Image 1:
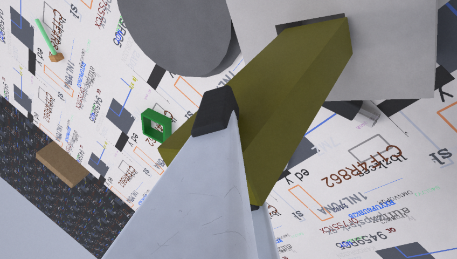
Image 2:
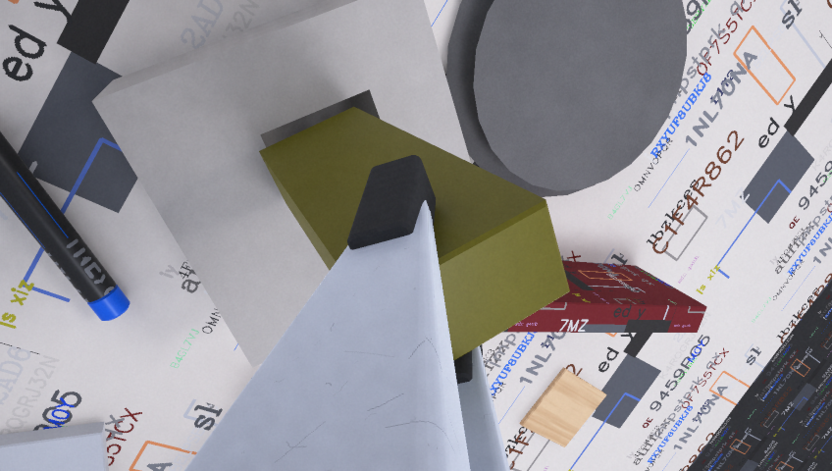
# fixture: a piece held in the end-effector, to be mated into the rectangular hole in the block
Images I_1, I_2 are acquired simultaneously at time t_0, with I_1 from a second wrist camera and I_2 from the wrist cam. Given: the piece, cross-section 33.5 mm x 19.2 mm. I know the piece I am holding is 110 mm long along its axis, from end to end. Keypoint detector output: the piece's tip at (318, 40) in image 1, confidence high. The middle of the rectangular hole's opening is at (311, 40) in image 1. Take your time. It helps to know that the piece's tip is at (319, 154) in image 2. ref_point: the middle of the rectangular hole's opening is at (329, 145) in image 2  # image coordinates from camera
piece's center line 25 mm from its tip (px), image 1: (301, 60)
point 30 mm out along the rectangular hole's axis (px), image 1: (293, 64)
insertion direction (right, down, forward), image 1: [0.47, -0.58, 0.67]
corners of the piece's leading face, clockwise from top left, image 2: (261, 151), (352, 109), (372, 157), (286, 199)
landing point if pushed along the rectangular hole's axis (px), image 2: (317, 153)
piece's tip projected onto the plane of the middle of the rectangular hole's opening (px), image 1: (319, 38)
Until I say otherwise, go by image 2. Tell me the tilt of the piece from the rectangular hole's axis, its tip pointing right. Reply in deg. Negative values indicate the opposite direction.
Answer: -2
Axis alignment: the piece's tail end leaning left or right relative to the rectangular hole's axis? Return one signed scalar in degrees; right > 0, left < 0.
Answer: 2
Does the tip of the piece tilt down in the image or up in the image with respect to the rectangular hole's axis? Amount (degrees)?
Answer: 1° down
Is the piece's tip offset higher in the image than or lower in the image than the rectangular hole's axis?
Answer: lower
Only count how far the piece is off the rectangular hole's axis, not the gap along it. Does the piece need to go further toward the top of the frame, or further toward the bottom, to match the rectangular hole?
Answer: Further toward the top
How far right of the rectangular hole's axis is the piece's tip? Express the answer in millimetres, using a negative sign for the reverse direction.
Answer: -4.2
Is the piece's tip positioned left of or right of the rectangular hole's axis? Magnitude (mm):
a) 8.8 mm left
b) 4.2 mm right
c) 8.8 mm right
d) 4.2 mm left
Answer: d
